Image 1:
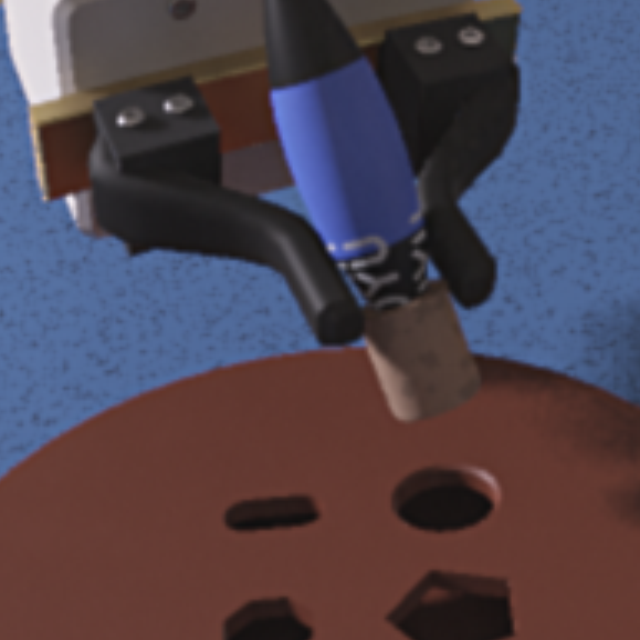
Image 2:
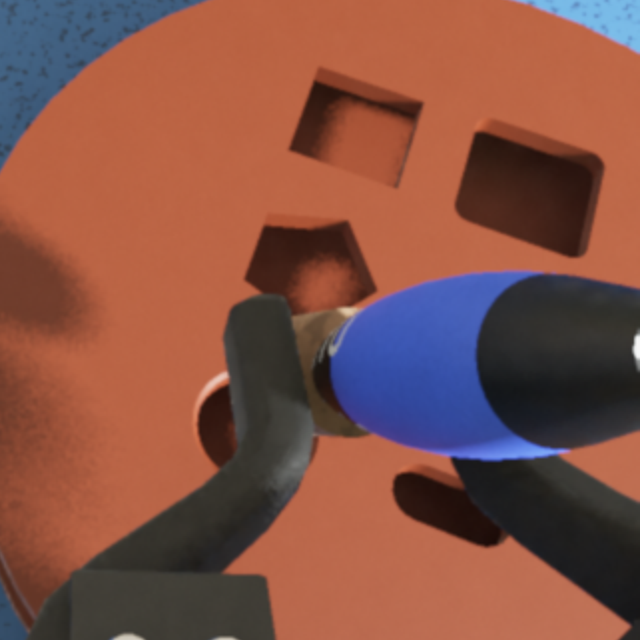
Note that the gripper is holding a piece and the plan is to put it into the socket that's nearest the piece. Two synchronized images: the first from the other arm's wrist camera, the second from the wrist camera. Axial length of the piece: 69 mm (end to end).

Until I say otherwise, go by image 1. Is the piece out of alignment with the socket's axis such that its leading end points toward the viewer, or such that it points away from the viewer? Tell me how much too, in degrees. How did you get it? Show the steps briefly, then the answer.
If it were straight, the piece would be seen about 56° from end-on
It's seen about 71° from end-on
Its tail end leans 71 - 56 = 15° away from the viewer, so its leading end points toward the viewer
Answer: toward, 15°
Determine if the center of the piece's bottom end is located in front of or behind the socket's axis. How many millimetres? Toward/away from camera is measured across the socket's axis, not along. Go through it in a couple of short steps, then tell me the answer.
Image 1: leading end at (438, 399), socket at (445, 497)
Image 2: leading end at (287, 375), socket at (255, 426)
Let g be the gap along the axis, d the offset away from image 1's camera, and s the offset to the right in image 1
s ≈ 0.1 mm
In image 1 it looks 15.5 mm out along the axis: 0.79 g + 0.61 d = 15.5
In image 2 it looks 7.8 mm out along the axis: 0.38 g - 0.9 d - 0.21 s = 7.8
Solving: g = 19.9 mm, d = -0.3 mm
Answer: in front, 0.3 mm
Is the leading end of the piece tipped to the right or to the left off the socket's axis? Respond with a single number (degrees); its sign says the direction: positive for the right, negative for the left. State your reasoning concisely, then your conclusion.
Leading end at (438, 399)
50 mm back along its center line: (329, 104)
If it were straight, that would be at (419, 108)
The difference has a component of 92.9 px to the left
At about 6.88 px/mm, that's 92.9 / 6.88 = 13.5 mm
Its tail end leans asin(13.5 / 50) = 16° that way, so its leading end points to the right
Answer: 16
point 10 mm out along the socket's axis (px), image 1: (441, 448)
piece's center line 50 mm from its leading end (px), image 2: (520, 363)
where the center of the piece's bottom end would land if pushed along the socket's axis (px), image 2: (255, 424)
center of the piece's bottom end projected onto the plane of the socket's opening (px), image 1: (446, 498)
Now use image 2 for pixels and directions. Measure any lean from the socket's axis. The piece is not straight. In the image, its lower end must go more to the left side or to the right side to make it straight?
right
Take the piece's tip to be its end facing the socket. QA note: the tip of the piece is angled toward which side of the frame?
Left
